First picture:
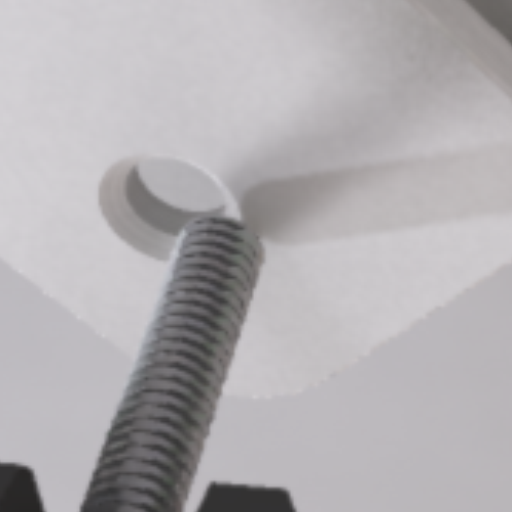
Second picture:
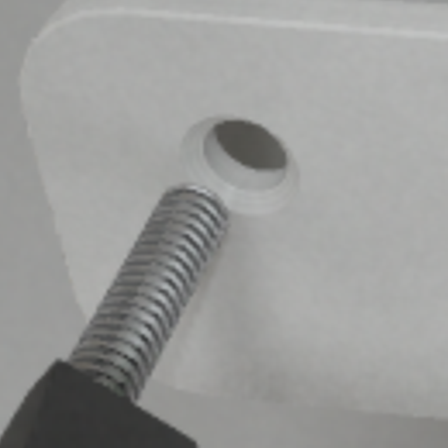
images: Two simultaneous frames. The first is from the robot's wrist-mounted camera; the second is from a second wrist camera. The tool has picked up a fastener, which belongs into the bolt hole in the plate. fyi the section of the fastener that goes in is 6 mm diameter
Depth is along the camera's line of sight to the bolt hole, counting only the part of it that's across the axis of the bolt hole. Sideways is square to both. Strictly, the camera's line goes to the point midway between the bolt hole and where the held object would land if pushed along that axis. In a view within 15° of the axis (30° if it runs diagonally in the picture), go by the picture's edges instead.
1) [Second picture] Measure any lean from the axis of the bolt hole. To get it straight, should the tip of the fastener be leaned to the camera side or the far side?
Lean it 2° to the far side.
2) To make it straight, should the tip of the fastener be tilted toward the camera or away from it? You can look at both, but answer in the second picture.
The tip should be tilted 2° away from the camera.
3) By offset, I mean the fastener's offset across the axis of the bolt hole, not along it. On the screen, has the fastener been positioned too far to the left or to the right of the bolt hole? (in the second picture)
It has been positioned too far to the left.
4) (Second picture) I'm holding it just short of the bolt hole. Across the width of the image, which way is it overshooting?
To the left.
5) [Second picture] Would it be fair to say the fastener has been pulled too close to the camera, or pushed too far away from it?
pushed
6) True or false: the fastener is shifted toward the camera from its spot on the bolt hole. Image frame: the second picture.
False
